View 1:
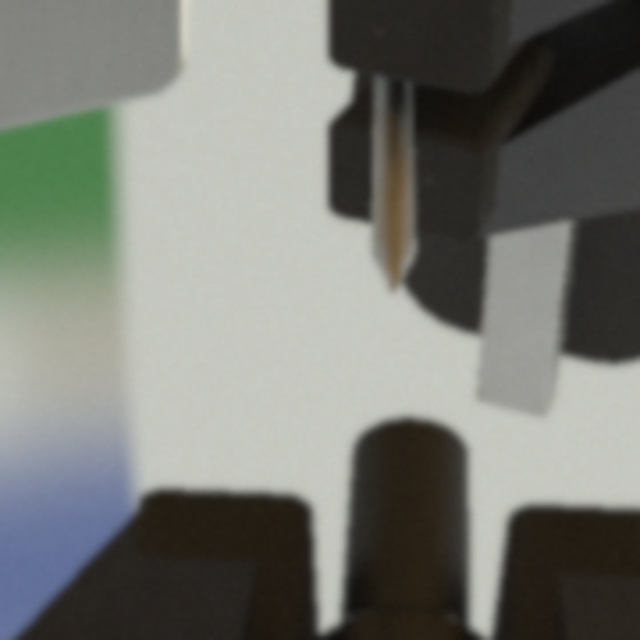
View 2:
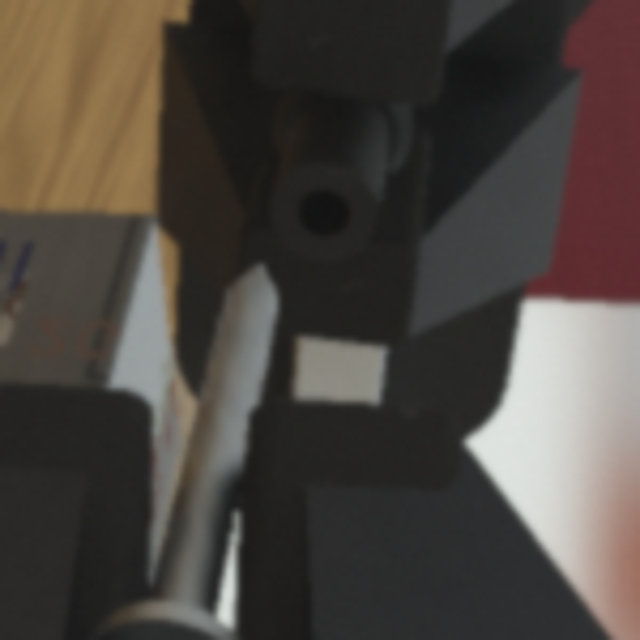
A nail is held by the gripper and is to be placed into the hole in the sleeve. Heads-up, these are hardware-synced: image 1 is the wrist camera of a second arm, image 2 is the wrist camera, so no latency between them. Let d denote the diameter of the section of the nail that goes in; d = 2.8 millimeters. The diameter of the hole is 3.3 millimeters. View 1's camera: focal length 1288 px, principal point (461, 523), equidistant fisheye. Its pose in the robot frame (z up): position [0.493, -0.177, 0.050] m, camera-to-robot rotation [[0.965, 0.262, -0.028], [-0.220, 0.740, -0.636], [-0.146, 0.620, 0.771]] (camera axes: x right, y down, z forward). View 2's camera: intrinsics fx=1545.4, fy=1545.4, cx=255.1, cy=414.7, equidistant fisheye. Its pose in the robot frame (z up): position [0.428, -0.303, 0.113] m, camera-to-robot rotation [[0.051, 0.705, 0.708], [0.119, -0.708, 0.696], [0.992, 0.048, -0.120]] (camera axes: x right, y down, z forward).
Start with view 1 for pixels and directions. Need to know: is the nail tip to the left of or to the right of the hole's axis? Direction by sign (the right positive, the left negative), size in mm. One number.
-1

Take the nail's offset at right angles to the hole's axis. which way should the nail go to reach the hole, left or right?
right
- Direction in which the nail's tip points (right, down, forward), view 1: [0.04, 0.76, -0.64]

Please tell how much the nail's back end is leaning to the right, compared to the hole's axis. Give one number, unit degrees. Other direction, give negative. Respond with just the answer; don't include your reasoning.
-2

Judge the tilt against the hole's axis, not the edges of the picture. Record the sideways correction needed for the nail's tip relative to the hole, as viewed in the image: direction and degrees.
Left, 2°
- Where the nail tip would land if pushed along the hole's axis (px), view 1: (385, 424)
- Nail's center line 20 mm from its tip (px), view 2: (216, 455)
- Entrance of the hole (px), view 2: (323, 212)
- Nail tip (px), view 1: (393, 291)
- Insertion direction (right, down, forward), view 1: [0.00, 0.78, -0.62]
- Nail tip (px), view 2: (259, 267)
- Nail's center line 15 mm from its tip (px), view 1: (393, 158)
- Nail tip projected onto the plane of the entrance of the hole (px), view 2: (283, 187)
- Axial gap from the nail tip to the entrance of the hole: 11 mm

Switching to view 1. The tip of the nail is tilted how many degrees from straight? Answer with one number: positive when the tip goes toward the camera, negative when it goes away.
+2°

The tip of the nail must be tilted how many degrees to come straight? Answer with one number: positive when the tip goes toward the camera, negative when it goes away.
-2°
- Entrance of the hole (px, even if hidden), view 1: (410, 457)
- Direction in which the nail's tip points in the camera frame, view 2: [0.10, -0.50, 0.86]
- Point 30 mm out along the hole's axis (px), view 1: (422, 154)

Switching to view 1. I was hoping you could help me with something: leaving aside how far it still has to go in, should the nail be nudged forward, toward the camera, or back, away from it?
back
